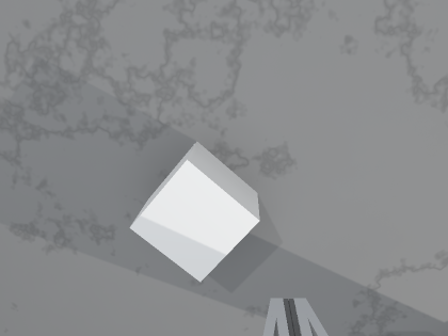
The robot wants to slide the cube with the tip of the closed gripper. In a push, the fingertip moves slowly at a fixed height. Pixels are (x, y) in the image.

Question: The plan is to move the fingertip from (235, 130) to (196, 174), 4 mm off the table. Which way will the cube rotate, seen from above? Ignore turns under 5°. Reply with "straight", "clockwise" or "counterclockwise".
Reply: counterclockwise
